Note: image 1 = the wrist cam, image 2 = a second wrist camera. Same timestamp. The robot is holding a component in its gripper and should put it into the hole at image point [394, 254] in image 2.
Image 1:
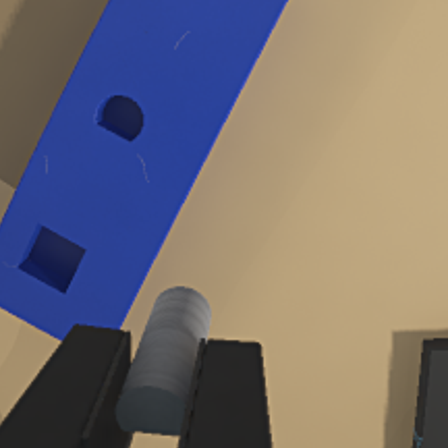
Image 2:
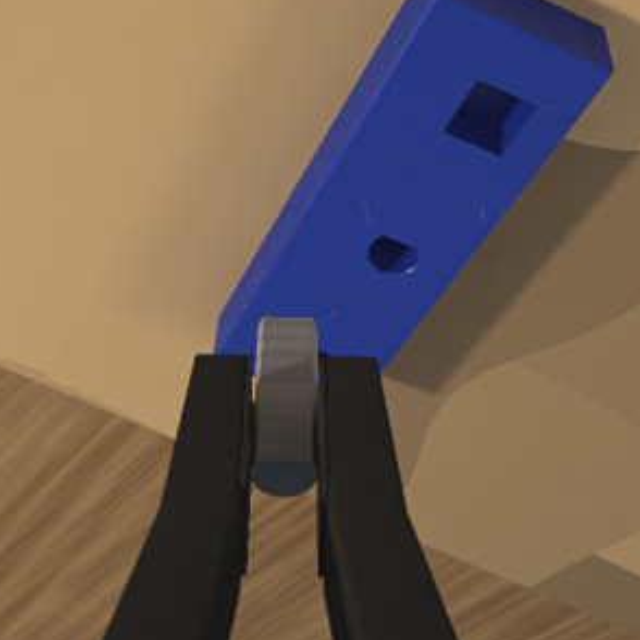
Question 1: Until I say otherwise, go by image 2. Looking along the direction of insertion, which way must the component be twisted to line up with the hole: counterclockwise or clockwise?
clockwise
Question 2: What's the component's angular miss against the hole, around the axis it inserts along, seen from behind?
24 degrees counterclockwise
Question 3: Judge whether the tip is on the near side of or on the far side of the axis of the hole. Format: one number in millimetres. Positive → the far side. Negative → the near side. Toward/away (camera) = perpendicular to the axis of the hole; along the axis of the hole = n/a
-22.6
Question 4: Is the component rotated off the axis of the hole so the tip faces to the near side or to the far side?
far side
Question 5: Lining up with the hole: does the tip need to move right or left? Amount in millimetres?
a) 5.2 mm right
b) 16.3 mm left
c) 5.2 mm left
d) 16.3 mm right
d
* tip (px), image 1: (182, 312)
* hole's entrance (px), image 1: (119, 119)
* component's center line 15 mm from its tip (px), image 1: (168, 363)
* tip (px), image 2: (287, 330)
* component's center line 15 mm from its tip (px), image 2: (285, 403)
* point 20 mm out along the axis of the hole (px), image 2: (394, 333)
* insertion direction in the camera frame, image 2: [0.06, -0.71, 0.71]
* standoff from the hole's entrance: 43.0 mm
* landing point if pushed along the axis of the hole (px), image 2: (304, 149)
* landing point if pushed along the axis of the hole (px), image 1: (198, 236)
